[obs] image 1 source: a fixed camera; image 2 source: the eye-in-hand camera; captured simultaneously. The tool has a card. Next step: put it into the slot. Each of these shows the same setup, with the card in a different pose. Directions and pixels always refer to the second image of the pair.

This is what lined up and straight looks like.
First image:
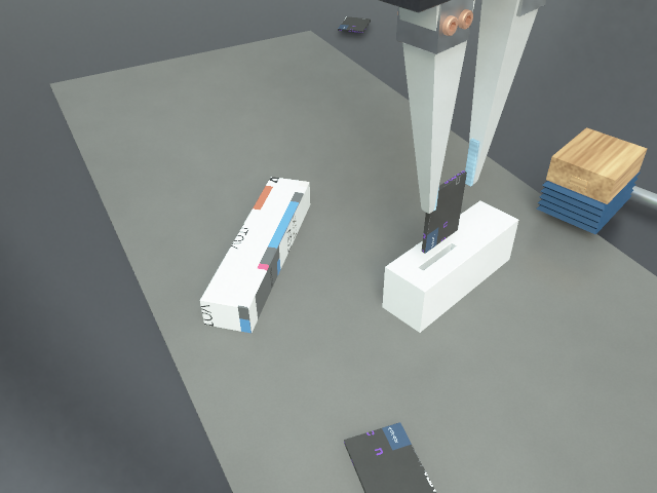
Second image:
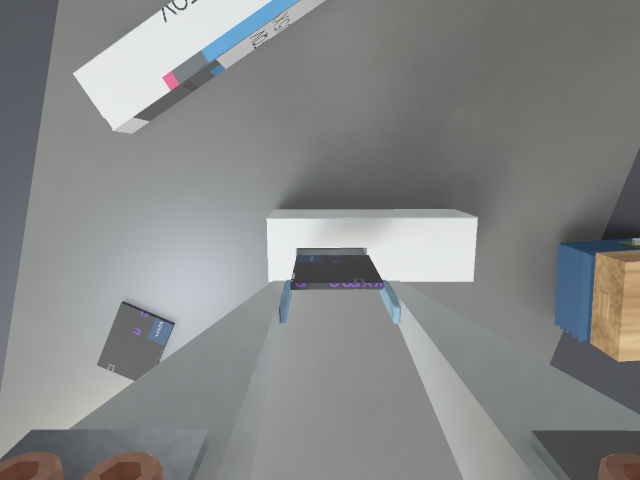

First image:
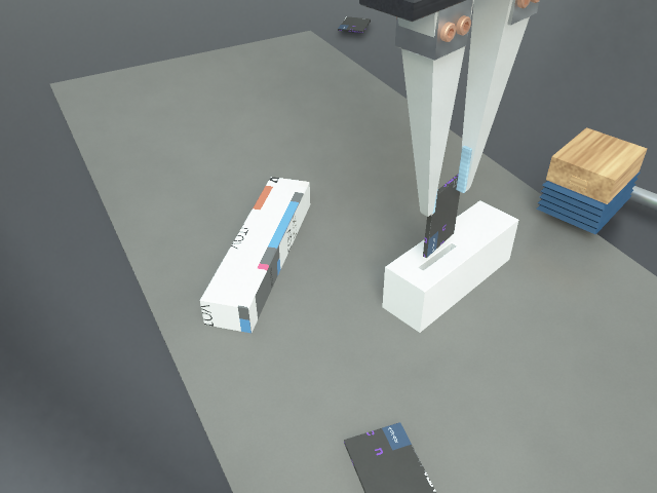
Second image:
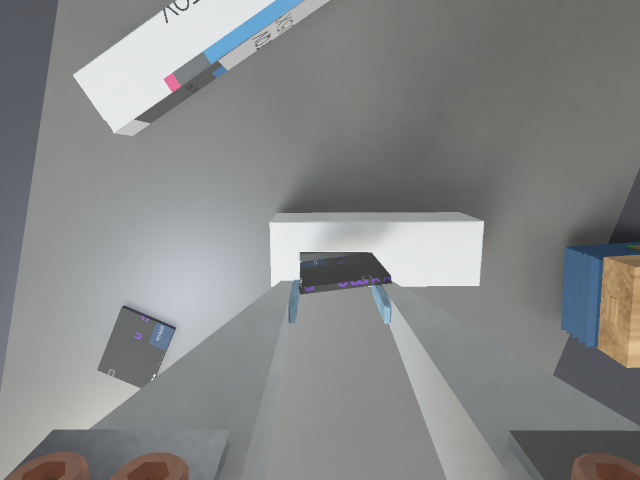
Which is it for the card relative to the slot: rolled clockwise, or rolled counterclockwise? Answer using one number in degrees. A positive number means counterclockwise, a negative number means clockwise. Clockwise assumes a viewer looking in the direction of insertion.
7
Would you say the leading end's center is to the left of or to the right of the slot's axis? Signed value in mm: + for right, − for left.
0
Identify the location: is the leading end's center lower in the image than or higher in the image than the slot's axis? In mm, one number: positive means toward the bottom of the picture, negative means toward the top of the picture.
0
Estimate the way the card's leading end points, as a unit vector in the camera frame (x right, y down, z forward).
[-0.02, -0.16, 0.99]

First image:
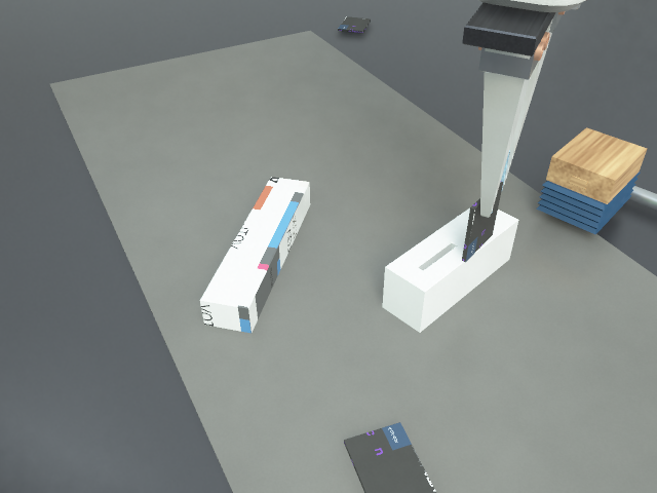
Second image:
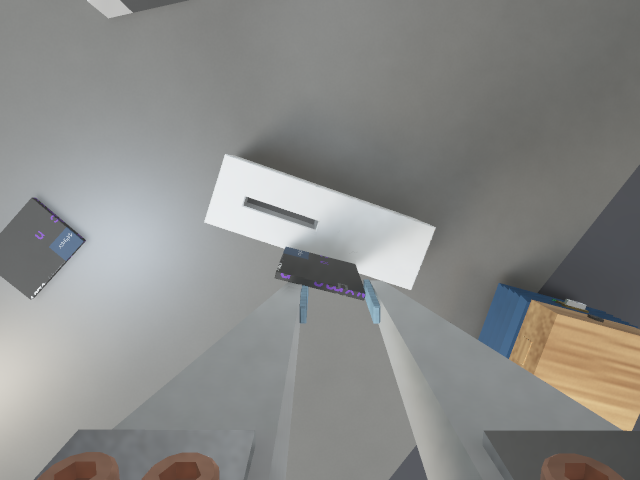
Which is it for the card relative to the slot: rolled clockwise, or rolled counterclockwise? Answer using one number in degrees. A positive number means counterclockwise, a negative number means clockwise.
5
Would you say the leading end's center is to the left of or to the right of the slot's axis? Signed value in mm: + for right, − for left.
13
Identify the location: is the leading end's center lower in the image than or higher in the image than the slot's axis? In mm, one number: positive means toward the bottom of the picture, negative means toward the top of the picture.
15
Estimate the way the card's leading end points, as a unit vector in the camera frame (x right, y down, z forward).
[0.01, -0.19, 0.98]

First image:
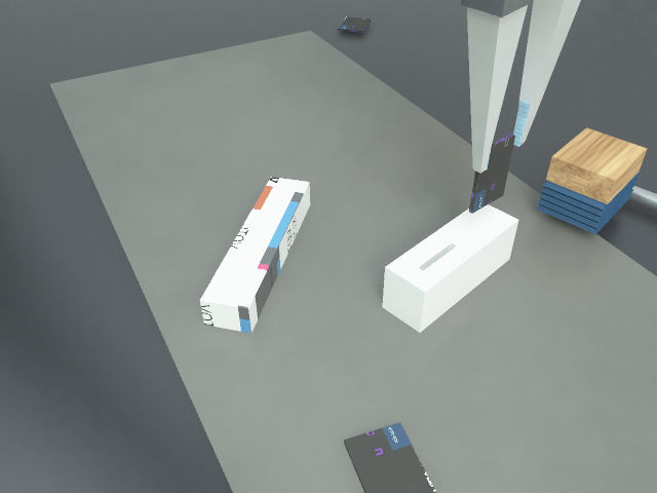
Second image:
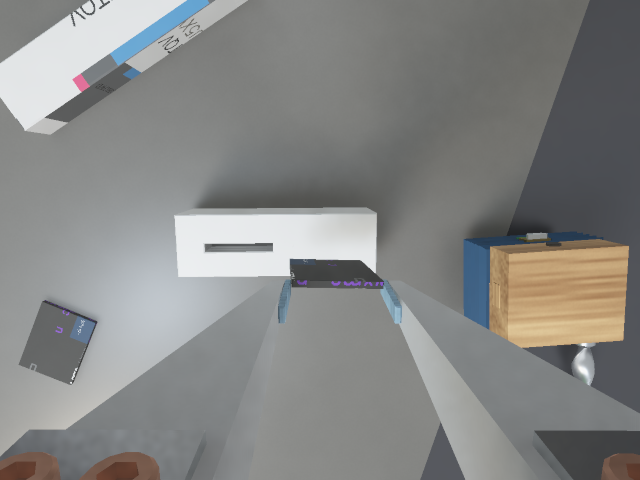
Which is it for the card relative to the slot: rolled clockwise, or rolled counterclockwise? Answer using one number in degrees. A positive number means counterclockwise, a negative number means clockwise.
-2
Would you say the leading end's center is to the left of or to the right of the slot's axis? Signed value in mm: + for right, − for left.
31
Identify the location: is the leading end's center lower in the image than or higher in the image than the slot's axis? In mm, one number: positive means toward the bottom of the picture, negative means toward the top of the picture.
2
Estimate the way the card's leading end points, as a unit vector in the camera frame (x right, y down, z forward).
[-0.08, -0.13, 0.99]

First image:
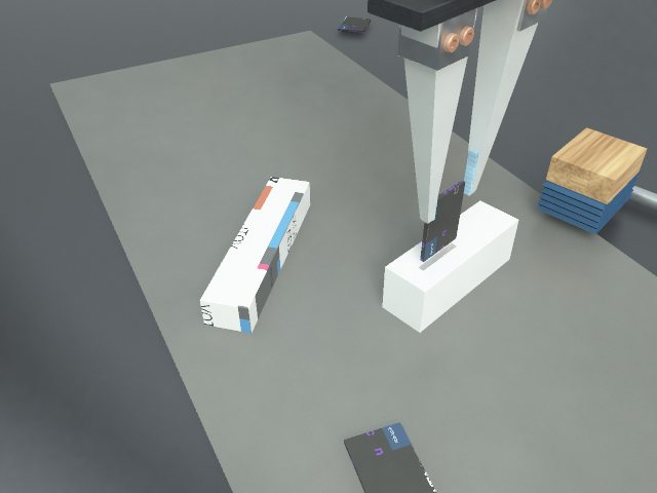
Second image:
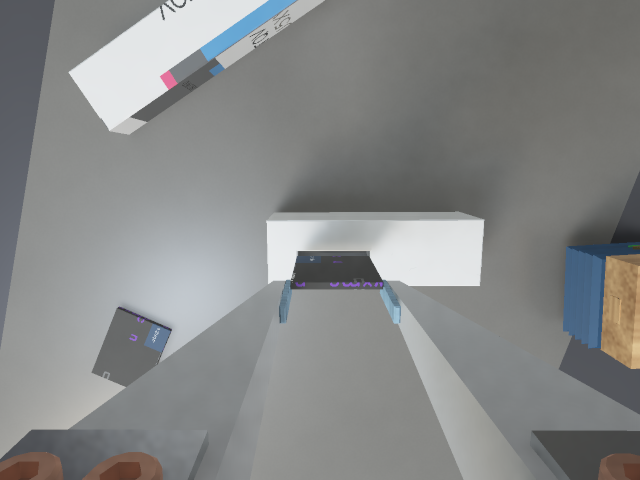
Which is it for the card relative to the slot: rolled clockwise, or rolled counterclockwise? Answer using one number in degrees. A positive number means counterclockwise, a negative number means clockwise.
0
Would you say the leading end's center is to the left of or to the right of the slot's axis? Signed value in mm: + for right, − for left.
0
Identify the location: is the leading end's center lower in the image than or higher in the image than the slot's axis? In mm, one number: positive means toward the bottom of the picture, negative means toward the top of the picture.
0
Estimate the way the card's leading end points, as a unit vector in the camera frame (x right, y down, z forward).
[0.01, -0.18, 0.98]

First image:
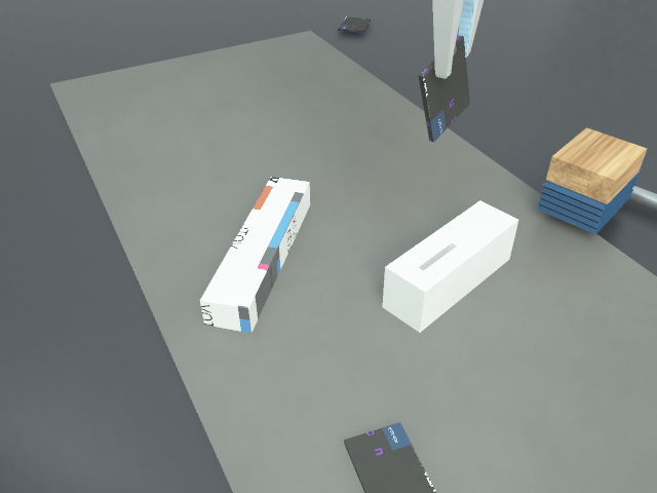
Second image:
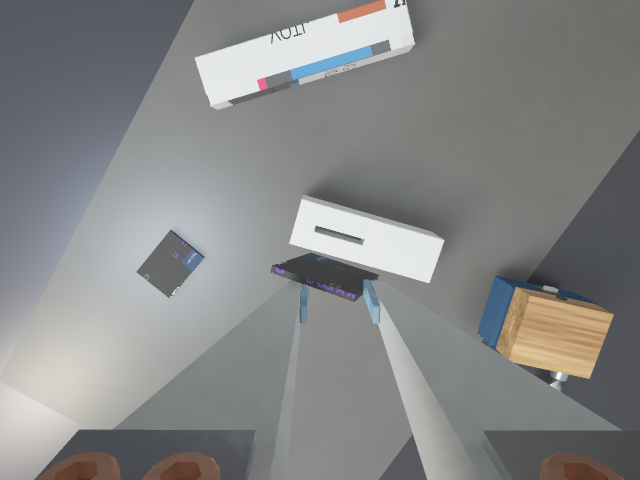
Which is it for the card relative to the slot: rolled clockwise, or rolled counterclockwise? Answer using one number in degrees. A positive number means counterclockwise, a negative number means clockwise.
2
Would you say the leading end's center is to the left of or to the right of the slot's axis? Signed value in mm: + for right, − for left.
-2
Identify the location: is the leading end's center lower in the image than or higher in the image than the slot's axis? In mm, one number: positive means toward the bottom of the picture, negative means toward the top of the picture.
-2
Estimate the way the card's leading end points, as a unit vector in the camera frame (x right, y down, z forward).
[0.33, -0.08, 0.94]
